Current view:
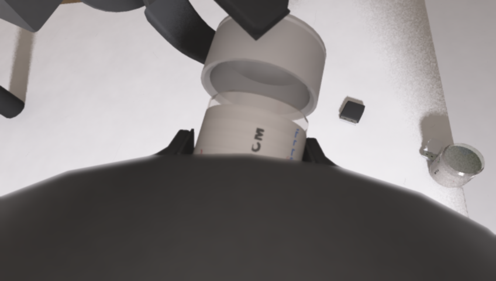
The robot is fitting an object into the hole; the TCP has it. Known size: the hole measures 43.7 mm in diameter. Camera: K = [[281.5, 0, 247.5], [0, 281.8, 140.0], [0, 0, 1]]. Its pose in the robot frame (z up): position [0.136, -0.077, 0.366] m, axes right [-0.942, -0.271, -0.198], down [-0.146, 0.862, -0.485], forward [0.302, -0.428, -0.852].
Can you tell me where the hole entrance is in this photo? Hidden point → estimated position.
(257, 95)

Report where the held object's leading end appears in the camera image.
(259, 111)

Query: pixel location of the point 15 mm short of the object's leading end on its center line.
(250, 146)

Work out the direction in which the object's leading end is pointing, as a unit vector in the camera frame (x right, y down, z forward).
[0.24, -0.94, 0.25]

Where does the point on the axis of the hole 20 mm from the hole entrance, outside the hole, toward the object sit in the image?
(246, 138)

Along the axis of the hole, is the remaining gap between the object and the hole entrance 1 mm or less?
No

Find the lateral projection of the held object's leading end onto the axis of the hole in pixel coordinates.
(252, 114)

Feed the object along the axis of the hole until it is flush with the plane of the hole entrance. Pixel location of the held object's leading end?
(264, 91)

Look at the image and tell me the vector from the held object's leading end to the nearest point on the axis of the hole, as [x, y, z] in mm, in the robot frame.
[3.6, -0.5, -3.6]

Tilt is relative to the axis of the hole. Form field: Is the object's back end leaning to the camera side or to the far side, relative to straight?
The back end leans 3.4° to the far side.

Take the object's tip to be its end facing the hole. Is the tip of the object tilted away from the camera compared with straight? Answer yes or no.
no

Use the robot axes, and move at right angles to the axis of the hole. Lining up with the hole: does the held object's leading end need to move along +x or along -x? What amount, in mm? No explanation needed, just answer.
+x, 3.6 mm

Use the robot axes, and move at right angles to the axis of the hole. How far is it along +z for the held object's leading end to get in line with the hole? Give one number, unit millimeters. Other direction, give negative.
-3.6

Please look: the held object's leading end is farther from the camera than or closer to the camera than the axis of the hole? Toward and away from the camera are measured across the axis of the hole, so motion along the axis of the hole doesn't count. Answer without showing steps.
Closer
